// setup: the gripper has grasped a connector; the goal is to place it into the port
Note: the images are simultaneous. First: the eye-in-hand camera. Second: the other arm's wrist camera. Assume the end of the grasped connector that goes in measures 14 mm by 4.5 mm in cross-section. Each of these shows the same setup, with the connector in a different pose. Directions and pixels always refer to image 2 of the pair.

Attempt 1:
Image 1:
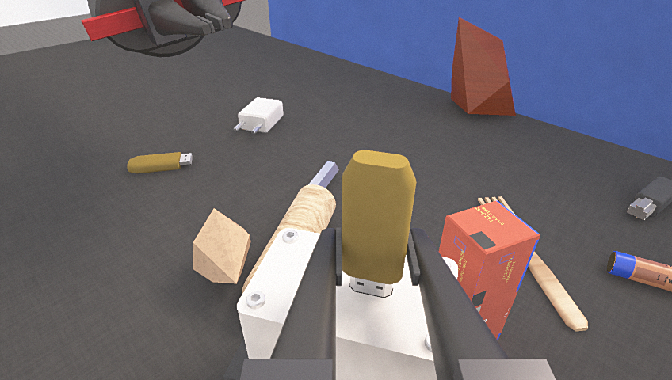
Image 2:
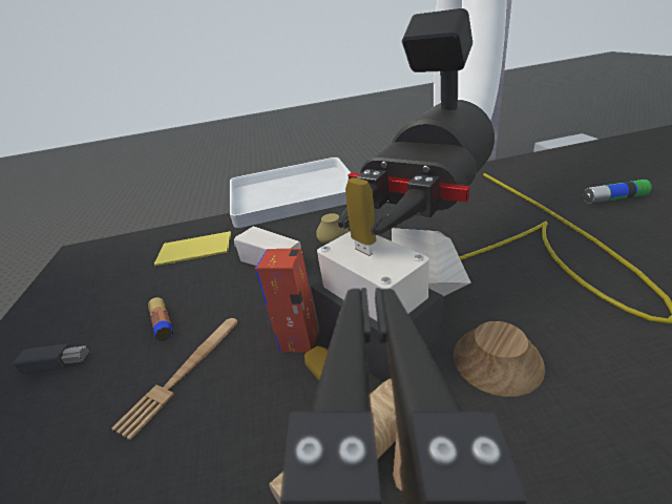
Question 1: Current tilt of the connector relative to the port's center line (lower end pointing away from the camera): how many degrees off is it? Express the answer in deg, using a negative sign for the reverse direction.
0
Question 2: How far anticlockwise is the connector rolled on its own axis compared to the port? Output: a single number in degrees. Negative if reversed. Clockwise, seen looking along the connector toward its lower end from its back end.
0

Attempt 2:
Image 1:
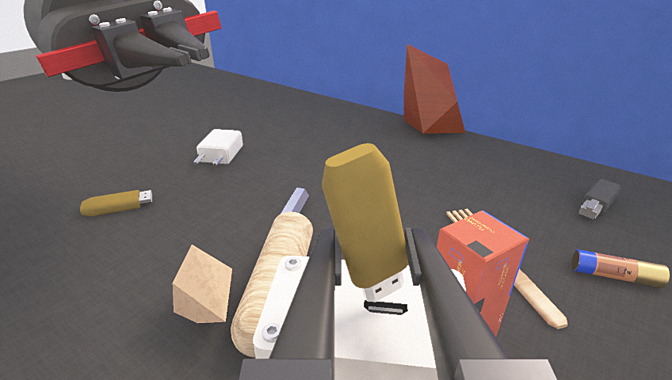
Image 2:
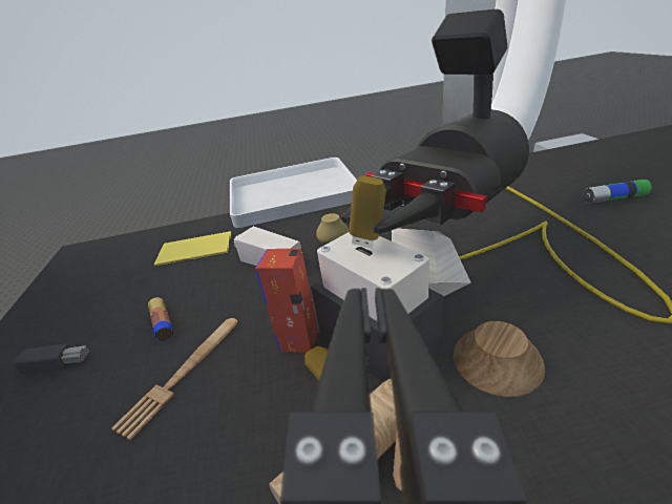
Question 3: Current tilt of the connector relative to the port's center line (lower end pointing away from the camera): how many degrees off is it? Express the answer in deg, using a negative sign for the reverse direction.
11
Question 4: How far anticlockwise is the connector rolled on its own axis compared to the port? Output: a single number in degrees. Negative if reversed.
31

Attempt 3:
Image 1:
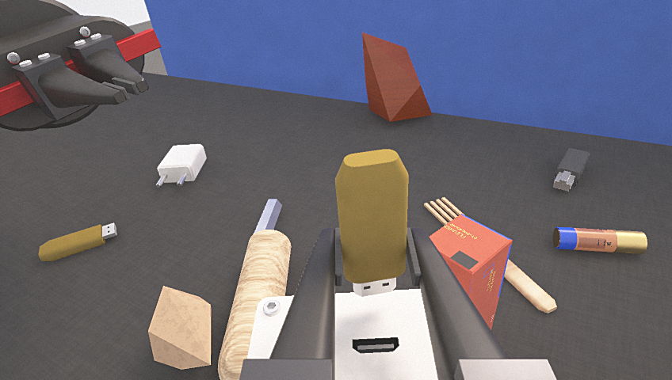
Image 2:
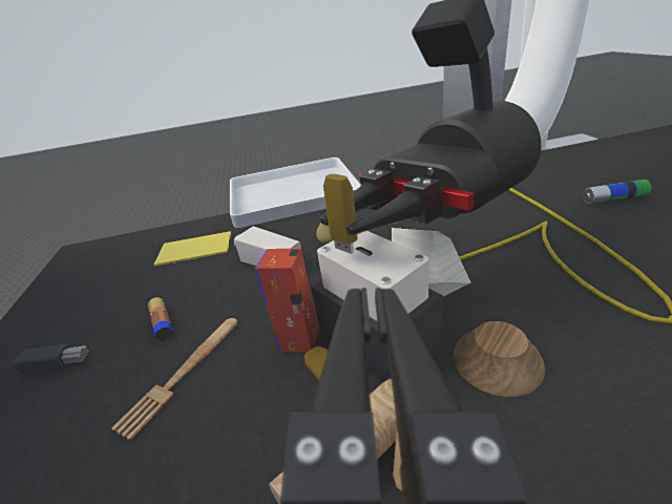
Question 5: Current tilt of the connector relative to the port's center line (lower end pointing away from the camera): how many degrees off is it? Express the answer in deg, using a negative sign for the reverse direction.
0
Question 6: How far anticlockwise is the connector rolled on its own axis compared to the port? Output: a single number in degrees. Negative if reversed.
8

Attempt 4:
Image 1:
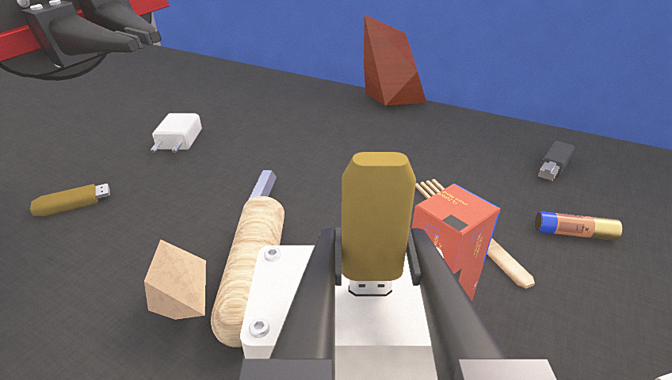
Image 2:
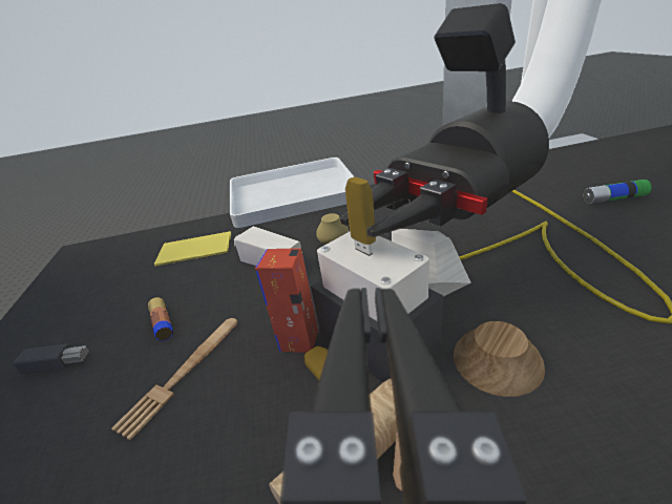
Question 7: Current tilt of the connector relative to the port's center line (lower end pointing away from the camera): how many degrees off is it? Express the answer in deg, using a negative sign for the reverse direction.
0
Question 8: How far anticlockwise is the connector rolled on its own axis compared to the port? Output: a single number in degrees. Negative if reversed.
0

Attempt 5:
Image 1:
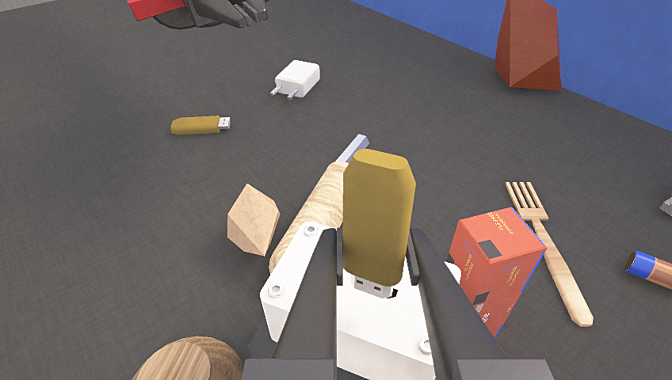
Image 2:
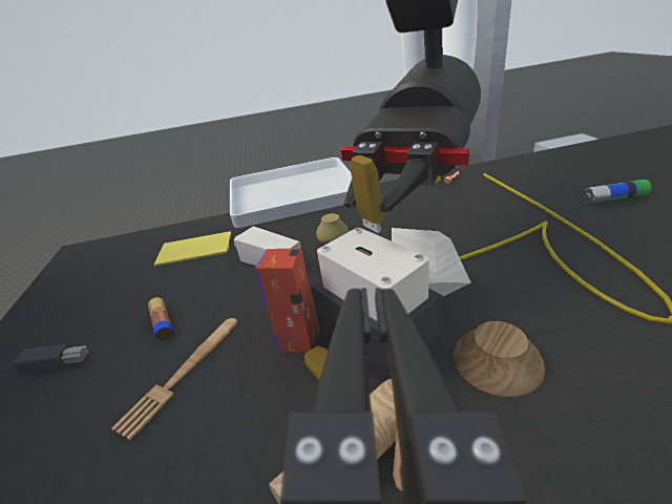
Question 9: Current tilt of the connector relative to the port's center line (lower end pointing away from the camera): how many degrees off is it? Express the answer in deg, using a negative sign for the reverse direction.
7
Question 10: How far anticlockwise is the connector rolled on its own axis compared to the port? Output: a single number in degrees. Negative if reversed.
-3

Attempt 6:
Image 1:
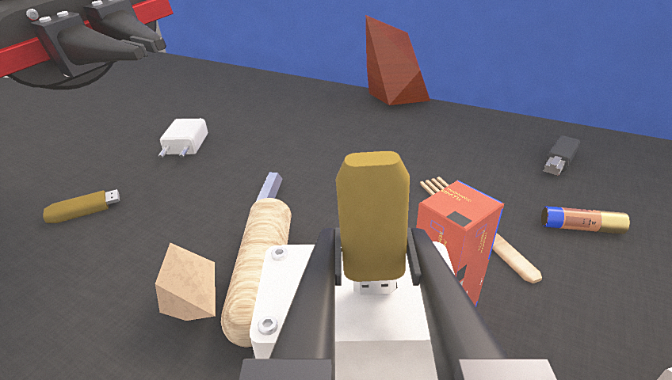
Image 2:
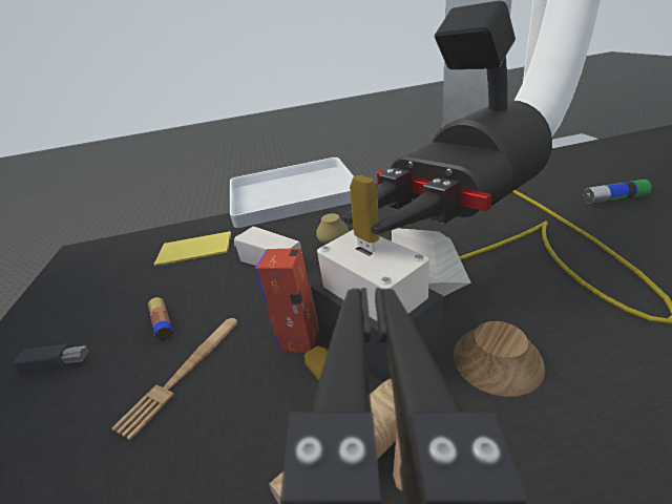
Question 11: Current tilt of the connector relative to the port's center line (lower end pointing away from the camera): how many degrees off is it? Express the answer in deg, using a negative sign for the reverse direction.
2
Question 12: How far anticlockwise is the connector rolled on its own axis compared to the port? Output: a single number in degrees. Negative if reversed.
0
